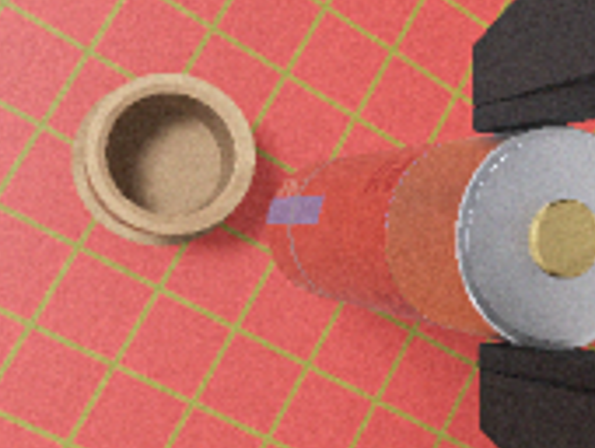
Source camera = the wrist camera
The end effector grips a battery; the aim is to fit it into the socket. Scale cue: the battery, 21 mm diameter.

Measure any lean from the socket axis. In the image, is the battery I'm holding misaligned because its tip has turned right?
No
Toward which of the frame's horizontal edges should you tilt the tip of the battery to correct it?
Toward the bottom edge
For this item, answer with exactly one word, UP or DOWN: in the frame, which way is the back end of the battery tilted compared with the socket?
DOWN
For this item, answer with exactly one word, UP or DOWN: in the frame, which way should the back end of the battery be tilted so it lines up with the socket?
UP
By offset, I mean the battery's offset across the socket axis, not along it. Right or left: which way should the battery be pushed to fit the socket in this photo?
It should be pushed to the left.
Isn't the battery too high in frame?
No
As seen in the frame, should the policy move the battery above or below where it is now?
Above
